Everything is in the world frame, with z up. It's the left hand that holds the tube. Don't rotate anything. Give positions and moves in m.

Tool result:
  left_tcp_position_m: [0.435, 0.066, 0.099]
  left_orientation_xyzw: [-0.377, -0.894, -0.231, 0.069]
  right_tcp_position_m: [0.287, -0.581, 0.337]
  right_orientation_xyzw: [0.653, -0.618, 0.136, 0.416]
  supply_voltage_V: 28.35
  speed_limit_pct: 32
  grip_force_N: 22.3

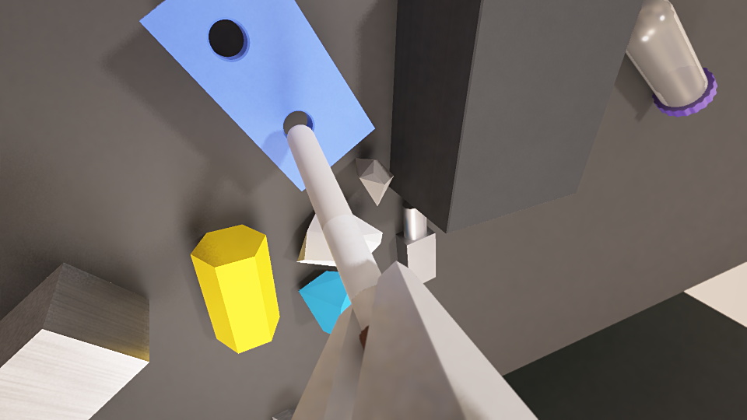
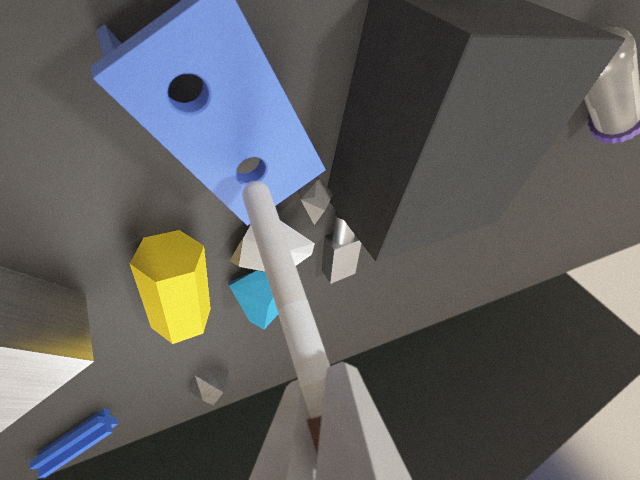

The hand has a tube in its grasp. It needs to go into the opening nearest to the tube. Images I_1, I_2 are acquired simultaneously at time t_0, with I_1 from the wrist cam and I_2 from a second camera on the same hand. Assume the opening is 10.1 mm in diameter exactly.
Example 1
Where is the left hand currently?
[0.435, 0.066, 0.099]
